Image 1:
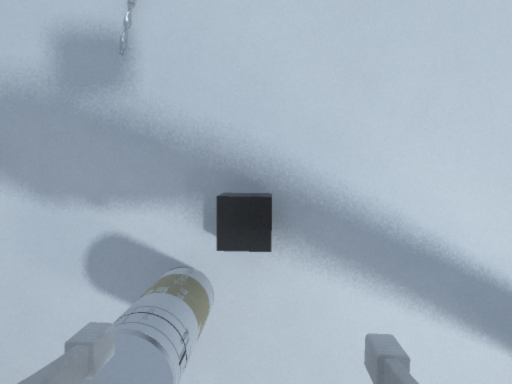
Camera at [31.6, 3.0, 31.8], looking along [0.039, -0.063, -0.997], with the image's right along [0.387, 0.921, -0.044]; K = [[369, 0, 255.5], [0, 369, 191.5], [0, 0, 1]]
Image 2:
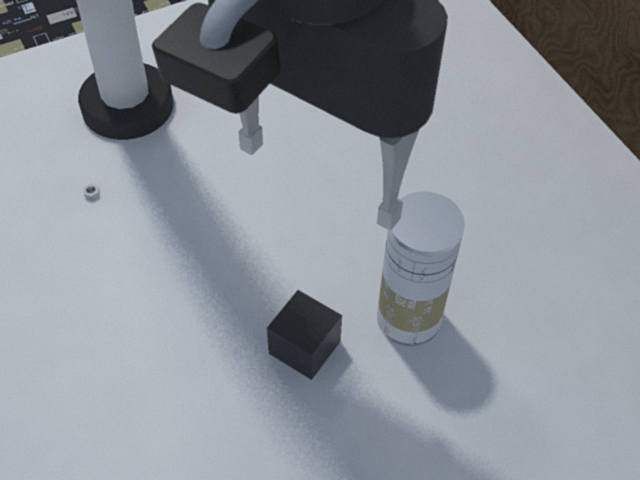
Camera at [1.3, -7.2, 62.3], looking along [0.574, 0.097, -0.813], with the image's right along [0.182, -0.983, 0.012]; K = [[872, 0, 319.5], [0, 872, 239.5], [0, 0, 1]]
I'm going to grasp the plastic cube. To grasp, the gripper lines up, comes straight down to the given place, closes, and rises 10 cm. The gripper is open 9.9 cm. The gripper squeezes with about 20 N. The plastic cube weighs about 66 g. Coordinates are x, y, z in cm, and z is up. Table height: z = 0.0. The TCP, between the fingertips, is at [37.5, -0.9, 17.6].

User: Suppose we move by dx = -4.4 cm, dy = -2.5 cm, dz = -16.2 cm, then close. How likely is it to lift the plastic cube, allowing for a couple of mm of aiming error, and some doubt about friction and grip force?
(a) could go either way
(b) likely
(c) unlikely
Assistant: c

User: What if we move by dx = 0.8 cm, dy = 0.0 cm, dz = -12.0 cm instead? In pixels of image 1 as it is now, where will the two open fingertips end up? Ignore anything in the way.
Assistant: [189, 273] and [326, 278]

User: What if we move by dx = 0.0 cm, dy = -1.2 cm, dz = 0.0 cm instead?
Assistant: [89, 349] and [336, 360]

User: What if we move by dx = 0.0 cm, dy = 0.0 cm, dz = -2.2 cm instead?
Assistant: [135, 317] and [352, 325]
